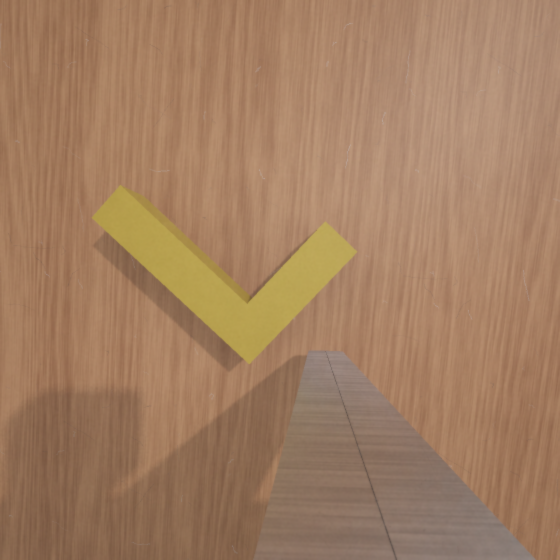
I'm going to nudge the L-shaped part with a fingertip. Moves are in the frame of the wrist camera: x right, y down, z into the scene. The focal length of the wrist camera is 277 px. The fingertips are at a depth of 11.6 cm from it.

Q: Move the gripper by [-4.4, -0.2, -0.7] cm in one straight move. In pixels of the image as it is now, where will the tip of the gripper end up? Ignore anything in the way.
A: [216, 353]

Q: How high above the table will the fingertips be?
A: 1.6 cm

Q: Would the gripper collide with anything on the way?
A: Yes

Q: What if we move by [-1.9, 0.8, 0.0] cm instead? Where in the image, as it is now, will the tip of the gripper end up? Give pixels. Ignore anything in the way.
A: [278, 372]

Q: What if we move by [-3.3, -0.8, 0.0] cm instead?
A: [246, 336]
